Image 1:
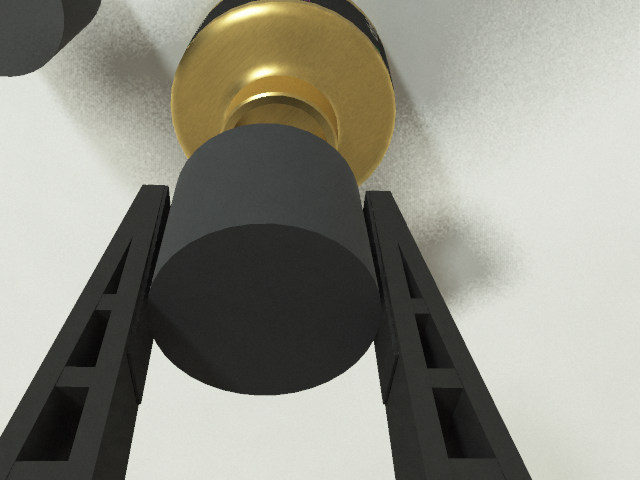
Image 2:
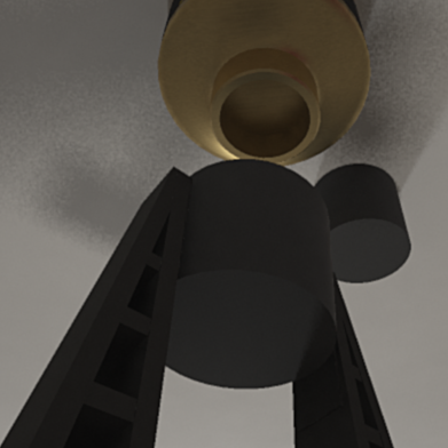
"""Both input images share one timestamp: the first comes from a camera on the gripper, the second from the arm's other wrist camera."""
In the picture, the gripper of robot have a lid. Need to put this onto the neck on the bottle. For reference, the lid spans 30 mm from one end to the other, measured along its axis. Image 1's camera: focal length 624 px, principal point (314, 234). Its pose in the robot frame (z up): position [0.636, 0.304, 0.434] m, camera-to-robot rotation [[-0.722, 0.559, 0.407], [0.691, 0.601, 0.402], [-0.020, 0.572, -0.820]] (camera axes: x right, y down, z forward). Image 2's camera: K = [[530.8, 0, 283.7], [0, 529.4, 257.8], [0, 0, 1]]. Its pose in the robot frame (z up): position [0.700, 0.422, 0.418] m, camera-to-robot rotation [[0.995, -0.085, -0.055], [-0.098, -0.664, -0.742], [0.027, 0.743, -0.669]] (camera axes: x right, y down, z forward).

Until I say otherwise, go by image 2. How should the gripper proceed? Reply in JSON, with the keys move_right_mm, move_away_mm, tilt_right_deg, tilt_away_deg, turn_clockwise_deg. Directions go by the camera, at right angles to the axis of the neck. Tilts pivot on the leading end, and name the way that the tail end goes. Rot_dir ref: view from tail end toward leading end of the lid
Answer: {"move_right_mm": 3.4, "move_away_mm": -4.0, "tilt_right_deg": 3, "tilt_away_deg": 3, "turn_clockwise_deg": 0}
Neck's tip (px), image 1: (278, 149)
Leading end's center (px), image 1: (267, 206)
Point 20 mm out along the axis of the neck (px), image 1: (272, 193)
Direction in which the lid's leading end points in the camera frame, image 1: [-0.05, -0.59, 0.81]
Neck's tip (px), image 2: (265, 121)
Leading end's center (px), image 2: (249, 224)
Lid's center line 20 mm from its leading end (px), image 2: (242, 293)
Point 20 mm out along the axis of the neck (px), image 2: (265, 171)
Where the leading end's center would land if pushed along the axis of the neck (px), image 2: (251, 134)
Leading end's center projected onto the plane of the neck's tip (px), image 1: (279, 129)
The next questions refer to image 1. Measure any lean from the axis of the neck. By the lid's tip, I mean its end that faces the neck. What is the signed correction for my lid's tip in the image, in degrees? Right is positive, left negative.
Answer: 4.0°
